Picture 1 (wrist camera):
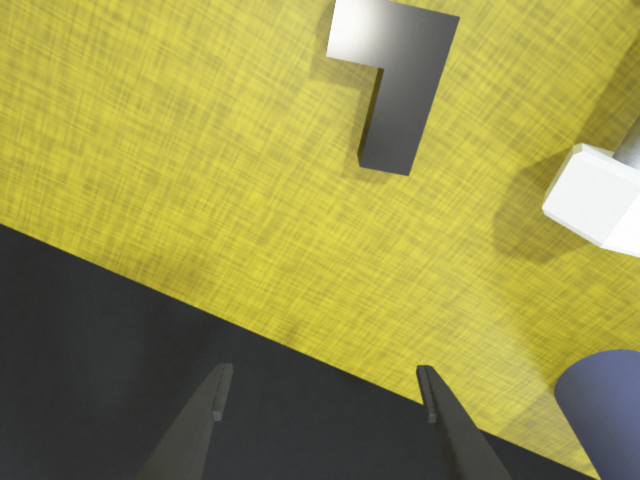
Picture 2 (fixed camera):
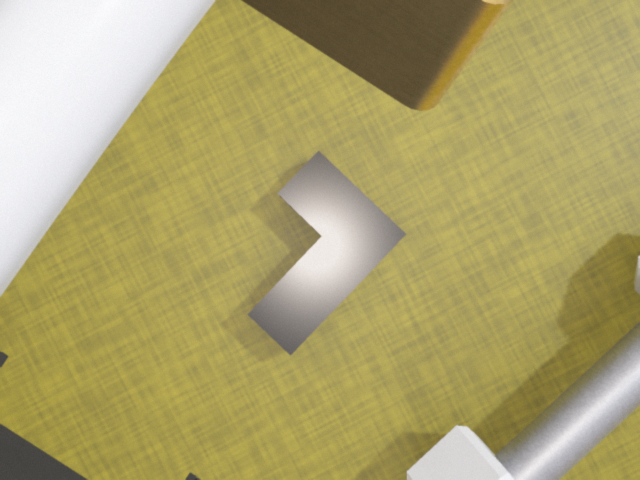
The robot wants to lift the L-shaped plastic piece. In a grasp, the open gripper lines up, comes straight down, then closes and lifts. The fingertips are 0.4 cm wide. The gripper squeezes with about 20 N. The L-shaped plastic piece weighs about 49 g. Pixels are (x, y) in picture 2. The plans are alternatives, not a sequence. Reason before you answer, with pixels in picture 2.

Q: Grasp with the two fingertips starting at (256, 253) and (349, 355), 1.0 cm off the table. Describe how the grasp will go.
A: Way in: clear.
The fingers overlap it by 1.0 cm from their tips.
Width at the pads: 2.6 cm
Once gripped, the pads press on it about 5° from head-on.
Weight: about 49 g
Center of mass: (324, 252), 2.5 cm horizontally from the middle of where it's gripped
The pads can hold that.
Answer: It's held firmly, and lifts cleanly.

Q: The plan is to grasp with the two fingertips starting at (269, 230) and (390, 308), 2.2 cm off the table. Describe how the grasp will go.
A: Way in: clear.
Between the pads: nothing. They close 0.2 cm short of it.
Answer: The fingers miss it, and close on air.
